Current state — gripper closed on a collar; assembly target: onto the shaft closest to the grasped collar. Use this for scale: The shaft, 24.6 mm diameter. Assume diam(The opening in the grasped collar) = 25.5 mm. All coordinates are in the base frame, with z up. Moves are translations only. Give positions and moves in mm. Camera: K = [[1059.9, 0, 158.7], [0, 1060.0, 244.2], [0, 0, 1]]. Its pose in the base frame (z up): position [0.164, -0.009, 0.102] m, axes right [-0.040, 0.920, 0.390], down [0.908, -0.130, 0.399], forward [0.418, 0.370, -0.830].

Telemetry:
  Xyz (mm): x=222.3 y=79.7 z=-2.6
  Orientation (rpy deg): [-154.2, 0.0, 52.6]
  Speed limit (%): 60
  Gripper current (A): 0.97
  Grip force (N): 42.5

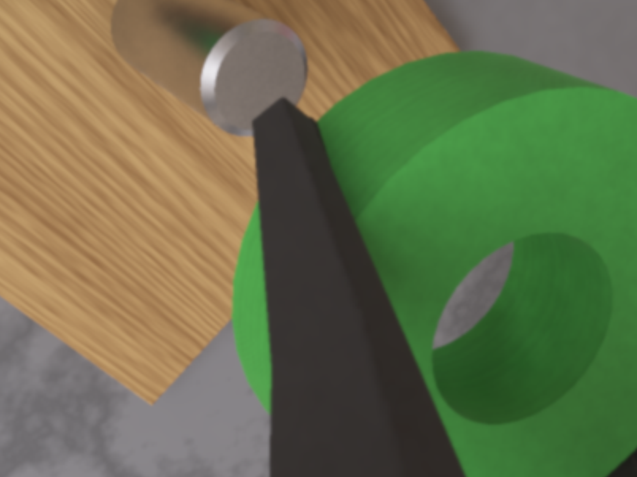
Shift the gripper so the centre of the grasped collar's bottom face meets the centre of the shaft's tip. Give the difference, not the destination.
x=-2.8 y=15.1 z=-79.3
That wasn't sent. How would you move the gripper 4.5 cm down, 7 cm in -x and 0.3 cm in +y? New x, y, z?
x=152.3 y=82.7 z=-47.6
